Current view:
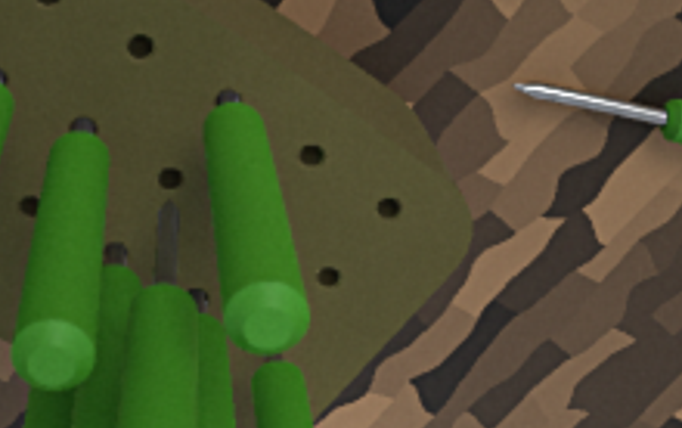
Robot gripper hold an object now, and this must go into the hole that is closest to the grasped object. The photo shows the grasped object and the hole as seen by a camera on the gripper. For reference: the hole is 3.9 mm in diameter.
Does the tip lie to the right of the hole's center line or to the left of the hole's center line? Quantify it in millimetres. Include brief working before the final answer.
Tip at (169, 200), hole at (169, 180)
Gap along the axis ≈ 5.6 mm
Pushed straight in, it lands at (169, 186)
Its miss has a component of 0.9 px left
Scale that way ≈ 6.09 px/mm
Offset = 0.9 / 6.09 = 0.1 mm
Final answer: 0.1 mm left

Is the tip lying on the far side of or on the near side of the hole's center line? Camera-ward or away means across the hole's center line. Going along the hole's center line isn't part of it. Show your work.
Tip at (169, 200), hole at (169, 180)
Gap along the axis ≈ 5.6 mm
Pushed straight in, it lands at (169, 186)
Its miss has a component of 5.7 px to the far side
Scale that way ≈ 5.45 px/mm
Offset = 5.7 / 5.45 = 1.0 mm
Final answer: far side

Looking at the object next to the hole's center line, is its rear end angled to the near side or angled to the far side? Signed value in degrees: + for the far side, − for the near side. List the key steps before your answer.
Tip at (169, 200)
50 mm back along its center line: (160, 370)
If it were straight, that would be at (176, 371)
The difference has a component of 1.5 px to the near side
At about 6.72 px/mm, that's 1.5 / 6.72 = 0.2 mm
Its rear end leans asin(0.2 / 50) = 0° that way
Final answer: 0

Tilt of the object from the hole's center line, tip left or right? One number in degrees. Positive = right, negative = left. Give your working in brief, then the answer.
Tip at (169, 200)
50 mm back along its center line: (160, 370)
If it were straight, that would be at (176, 371)
The difference has a component of 15.8 px left
At about 8.13 px/mm, that's 15.8 / 8.13 = 1.9 mm
Its rear end leans asin(1.9 / 50) = 2° that way, so its tip points right
Final answer: 2
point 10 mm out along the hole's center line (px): (170, 205)
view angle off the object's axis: 25 degrees
